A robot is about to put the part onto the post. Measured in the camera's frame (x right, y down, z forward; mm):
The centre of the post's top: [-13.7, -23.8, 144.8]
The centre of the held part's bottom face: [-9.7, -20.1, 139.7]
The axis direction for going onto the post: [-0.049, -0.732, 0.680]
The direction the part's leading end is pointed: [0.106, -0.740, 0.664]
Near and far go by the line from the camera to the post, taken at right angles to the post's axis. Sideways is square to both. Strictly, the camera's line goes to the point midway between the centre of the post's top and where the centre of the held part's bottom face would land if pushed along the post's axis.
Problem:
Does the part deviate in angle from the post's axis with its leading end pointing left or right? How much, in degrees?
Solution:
right, 9°

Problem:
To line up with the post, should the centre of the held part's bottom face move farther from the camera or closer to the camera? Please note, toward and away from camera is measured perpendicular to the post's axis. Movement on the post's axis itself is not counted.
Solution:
farther

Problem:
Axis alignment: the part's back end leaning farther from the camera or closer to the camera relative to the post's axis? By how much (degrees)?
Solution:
farther, 2°

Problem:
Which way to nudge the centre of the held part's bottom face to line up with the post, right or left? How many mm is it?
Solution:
left, 4 mm
